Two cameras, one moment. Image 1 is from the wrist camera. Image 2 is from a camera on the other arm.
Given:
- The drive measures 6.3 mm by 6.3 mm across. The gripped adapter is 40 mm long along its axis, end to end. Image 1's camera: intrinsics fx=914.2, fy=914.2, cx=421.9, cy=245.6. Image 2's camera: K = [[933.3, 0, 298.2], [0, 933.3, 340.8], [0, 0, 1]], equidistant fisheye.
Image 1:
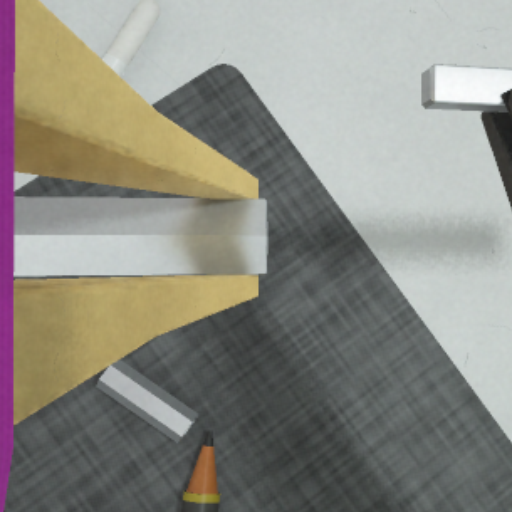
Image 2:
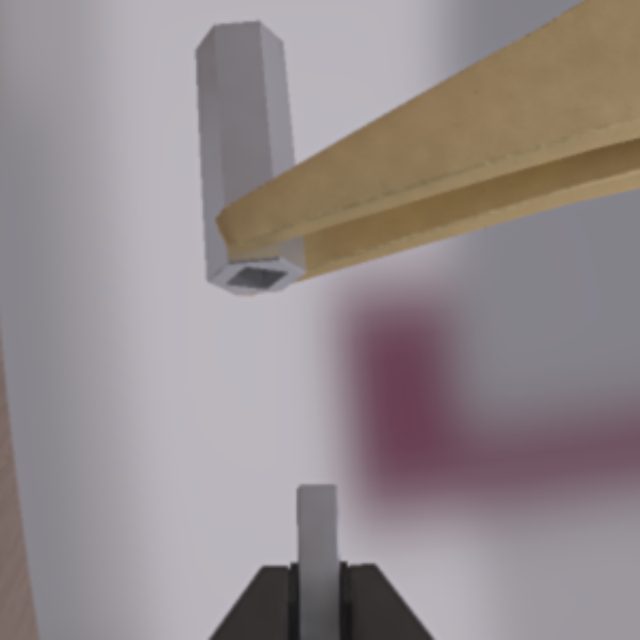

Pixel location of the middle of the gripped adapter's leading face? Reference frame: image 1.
(266, 237)
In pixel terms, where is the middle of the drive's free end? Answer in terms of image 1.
(425, 86)
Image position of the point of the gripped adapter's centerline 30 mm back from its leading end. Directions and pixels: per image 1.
(71, 237)
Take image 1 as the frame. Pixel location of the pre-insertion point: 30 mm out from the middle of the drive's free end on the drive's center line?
(238, 76)
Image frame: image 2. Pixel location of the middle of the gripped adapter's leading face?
(256, 278)
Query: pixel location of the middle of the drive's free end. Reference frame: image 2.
(317, 486)
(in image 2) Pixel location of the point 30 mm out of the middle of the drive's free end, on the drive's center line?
(313, 305)
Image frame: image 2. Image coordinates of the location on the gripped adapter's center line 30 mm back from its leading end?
(242, 96)
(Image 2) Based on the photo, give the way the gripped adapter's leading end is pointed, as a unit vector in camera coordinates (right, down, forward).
[0.09, 0.95, -0.31]
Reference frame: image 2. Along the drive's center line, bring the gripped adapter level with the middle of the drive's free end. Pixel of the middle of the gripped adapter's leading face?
(256, 457)
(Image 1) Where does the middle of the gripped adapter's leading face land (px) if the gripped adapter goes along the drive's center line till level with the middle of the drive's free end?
(413, 237)
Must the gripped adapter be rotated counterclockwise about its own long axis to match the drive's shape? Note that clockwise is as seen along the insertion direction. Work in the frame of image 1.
no
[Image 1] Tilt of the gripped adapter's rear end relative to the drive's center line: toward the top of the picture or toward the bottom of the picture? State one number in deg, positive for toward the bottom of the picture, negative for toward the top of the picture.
1
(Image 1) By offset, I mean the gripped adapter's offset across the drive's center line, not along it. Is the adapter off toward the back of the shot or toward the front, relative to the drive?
Toward the back
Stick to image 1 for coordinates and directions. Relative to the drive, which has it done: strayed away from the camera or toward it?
away
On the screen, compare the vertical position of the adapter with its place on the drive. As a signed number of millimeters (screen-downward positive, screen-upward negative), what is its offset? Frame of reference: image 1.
+25.2 mm
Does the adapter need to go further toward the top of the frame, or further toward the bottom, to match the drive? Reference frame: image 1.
Further toward the top
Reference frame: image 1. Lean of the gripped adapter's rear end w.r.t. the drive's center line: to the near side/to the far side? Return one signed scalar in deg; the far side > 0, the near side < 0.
4
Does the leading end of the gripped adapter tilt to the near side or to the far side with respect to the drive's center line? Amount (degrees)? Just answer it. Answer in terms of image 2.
0 degrees
